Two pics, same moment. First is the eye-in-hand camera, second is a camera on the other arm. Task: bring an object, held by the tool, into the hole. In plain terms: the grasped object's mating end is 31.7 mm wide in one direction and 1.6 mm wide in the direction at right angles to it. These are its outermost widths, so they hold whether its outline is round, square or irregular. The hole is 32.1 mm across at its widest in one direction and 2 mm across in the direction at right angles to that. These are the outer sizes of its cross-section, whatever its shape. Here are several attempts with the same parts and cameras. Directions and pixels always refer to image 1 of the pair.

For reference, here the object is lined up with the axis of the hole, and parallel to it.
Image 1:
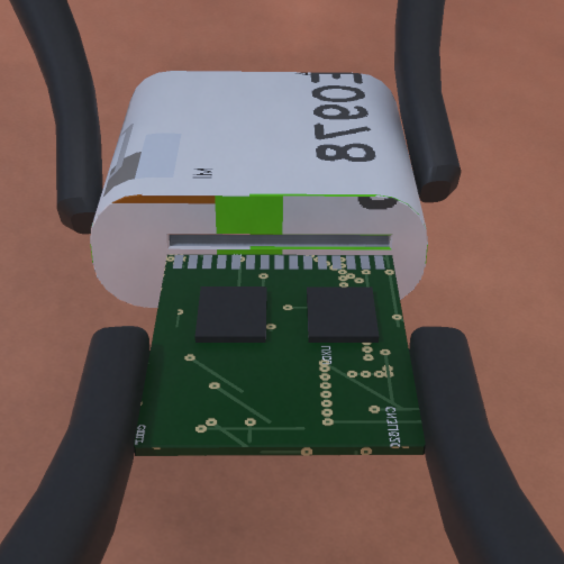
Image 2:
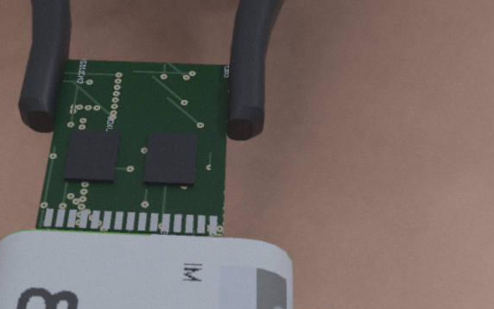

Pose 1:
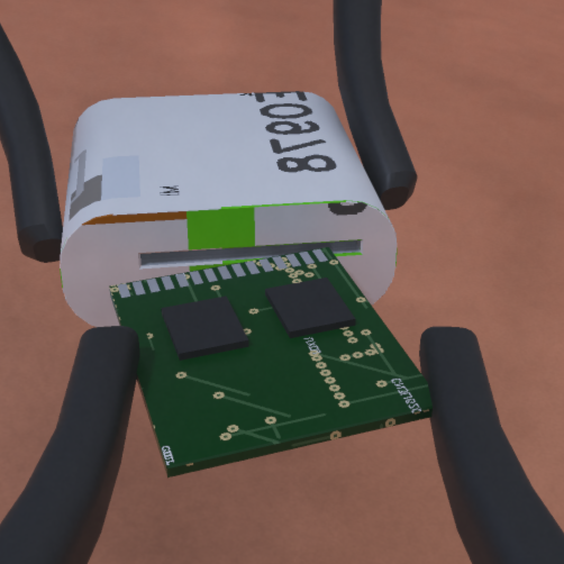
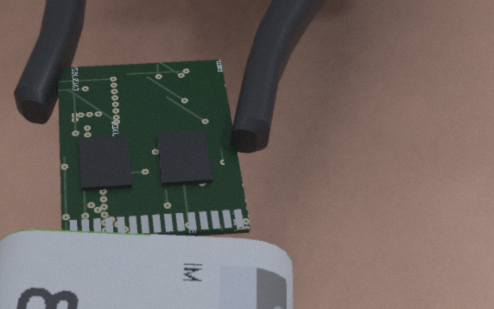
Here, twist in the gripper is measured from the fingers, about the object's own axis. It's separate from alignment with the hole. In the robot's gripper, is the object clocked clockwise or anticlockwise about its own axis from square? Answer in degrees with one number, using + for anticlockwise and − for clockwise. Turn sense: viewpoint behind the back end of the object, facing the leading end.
+2.5
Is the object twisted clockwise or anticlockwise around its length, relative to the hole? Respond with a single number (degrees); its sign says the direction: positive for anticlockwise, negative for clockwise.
+2.2
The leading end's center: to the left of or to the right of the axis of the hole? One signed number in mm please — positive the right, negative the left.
-5
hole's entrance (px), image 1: (252, 253)
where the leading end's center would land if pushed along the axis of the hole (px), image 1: (219, 255)

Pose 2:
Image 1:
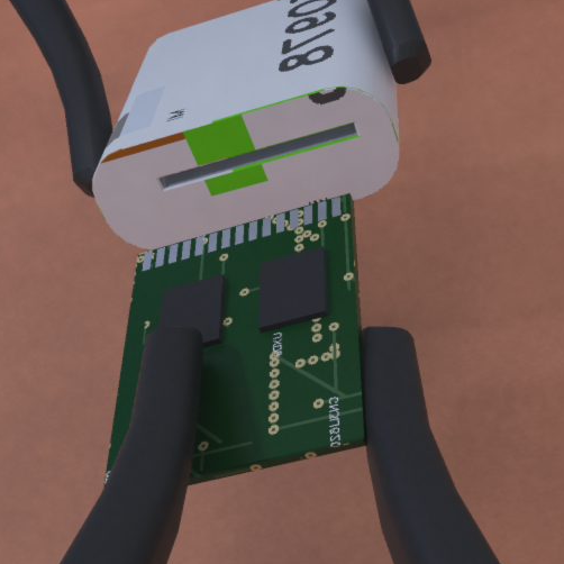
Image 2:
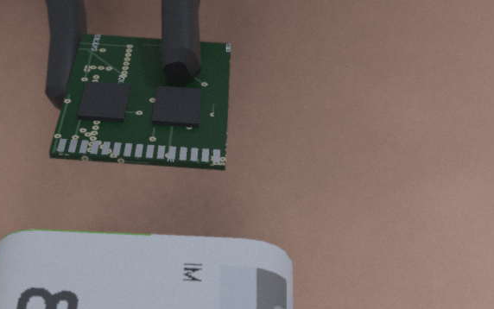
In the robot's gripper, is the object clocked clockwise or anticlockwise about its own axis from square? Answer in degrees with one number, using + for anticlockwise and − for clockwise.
+21.9
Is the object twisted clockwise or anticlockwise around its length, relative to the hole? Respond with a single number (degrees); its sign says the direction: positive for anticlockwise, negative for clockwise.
+1.8
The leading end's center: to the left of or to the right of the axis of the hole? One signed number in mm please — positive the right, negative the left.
0
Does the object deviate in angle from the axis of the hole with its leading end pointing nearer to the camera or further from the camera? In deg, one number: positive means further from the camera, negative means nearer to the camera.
-10.0
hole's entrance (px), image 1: (256, 157)
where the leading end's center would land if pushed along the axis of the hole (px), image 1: (256, 157)

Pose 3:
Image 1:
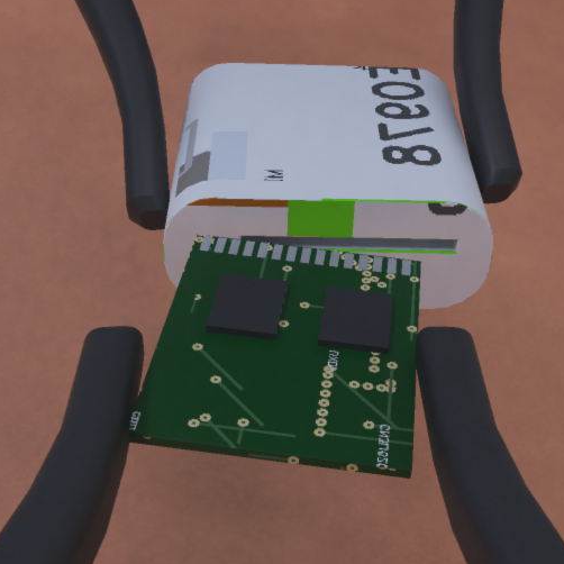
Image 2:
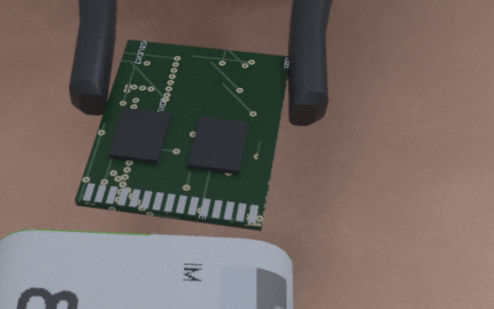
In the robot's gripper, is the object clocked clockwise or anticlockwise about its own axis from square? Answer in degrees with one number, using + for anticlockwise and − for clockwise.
-2.9
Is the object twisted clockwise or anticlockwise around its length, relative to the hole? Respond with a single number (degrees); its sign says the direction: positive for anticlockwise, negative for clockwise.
-1.9
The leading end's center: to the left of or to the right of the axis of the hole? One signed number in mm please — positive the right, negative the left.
-6
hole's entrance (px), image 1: (349, 244)
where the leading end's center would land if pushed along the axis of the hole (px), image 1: (307, 225)

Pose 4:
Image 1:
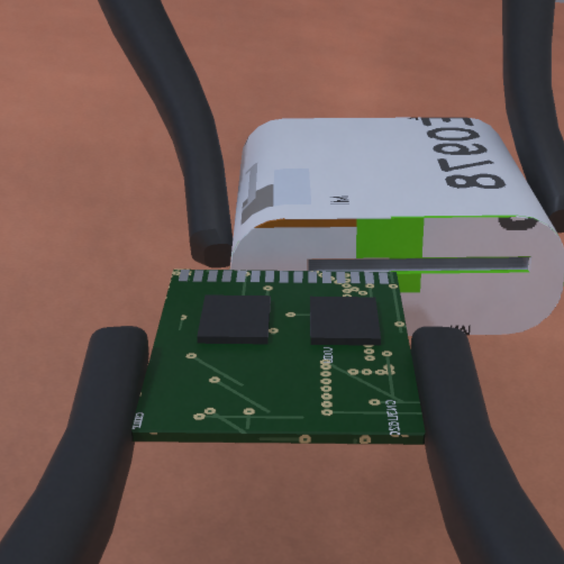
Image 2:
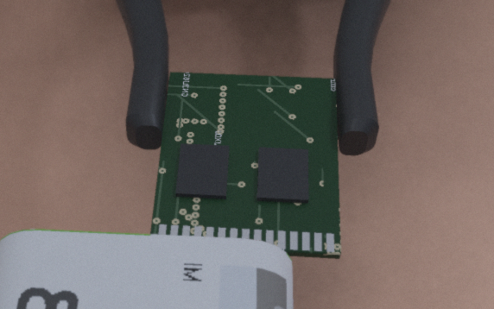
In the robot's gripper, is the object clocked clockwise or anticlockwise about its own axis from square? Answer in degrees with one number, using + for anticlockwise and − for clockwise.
0.0
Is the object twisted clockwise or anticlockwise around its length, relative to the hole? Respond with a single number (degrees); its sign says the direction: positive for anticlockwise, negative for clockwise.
-0.9
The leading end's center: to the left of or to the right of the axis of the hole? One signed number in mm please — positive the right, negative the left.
-19
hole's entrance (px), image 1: (419, 265)
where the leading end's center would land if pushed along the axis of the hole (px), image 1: (285, 267)

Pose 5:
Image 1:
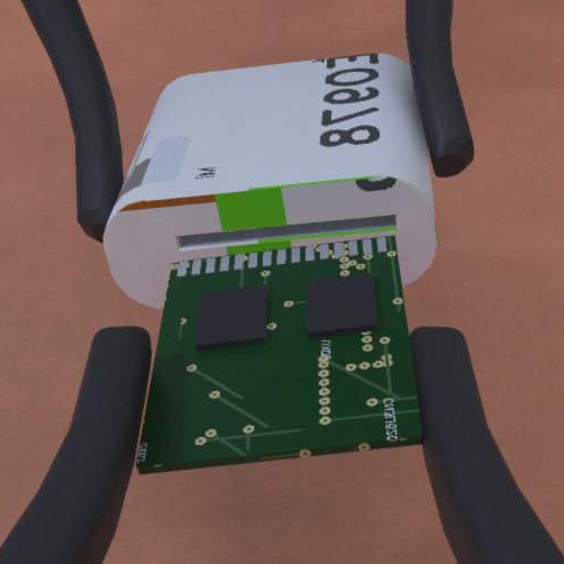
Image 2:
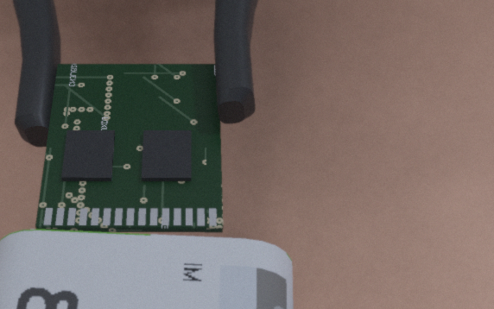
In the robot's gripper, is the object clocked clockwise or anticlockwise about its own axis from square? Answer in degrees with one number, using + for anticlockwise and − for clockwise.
+9.1
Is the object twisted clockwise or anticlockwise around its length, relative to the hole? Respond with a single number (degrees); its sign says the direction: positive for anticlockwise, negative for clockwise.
-0.1
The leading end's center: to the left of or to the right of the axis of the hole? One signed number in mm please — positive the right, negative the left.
0
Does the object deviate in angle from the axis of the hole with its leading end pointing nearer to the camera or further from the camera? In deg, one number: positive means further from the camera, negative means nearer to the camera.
-1.2
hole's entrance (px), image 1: (286, 232)
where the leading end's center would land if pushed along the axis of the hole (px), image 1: (286, 232)
